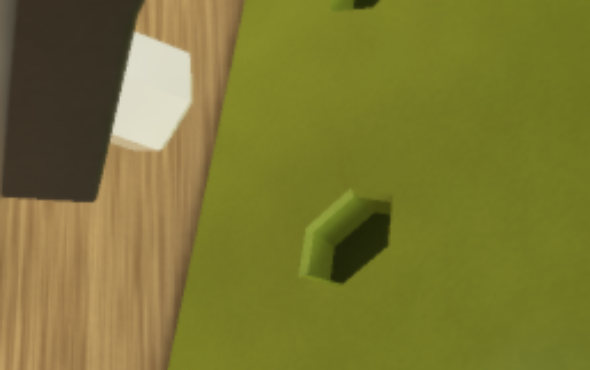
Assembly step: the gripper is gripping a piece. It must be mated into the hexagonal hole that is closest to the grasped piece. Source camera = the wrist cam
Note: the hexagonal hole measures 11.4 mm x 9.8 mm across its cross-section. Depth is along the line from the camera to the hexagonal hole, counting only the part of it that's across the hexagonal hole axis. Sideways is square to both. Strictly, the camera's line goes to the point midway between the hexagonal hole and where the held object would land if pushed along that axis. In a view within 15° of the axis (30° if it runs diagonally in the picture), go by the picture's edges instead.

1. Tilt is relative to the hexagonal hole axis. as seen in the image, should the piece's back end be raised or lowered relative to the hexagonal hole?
it should be raised.
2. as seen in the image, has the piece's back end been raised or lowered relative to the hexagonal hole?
it's been lowered.
